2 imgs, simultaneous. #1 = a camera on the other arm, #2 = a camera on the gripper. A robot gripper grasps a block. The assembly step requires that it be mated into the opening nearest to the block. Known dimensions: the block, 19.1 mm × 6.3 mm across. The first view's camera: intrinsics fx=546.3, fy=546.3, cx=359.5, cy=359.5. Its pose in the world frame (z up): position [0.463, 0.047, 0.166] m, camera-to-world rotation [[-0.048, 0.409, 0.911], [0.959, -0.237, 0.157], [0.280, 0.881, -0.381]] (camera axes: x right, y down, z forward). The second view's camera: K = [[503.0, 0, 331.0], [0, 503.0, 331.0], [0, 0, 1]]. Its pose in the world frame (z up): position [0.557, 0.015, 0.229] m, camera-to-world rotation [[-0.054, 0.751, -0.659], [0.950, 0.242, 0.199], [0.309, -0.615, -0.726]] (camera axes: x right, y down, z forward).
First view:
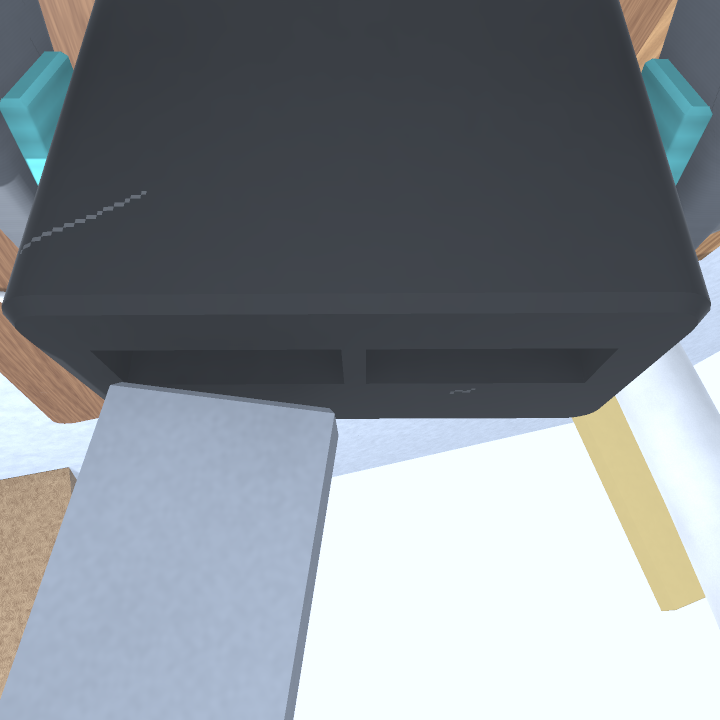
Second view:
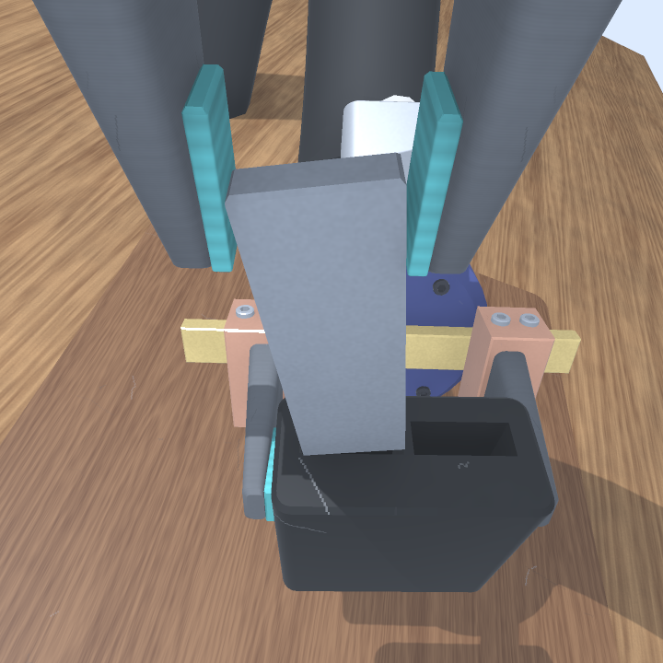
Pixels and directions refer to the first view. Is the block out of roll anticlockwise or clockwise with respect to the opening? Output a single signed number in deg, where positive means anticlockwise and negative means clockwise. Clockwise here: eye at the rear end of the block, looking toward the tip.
0
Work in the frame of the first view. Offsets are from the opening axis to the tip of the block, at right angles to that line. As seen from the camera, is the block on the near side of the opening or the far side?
far
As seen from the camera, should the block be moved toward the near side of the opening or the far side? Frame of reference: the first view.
near
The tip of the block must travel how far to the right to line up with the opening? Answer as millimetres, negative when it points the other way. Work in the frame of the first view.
-0.7
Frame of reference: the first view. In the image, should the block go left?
Yes
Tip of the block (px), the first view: [231, 405]
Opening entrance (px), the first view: [226, 368]
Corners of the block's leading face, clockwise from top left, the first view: [121, 382], [329, 408], [332, 426], [144, 402]
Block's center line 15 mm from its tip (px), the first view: [185, 587]
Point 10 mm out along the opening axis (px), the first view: [213, 484]
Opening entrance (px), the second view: [351, 436]
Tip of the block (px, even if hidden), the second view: [353, 439]
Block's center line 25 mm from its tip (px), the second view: [341, 359]
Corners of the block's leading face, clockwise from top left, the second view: [307, 430], [399, 424], [401, 448], [307, 453]
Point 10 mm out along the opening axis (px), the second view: [354, 409]
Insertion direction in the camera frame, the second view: [-0.03, 0.66, 0.75]
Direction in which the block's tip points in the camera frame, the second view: [0.11, 0.66, 0.75]
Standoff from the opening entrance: 2.7 mm
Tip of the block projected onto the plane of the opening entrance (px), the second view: [352, 445]
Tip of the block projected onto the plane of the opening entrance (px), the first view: [233, 377]
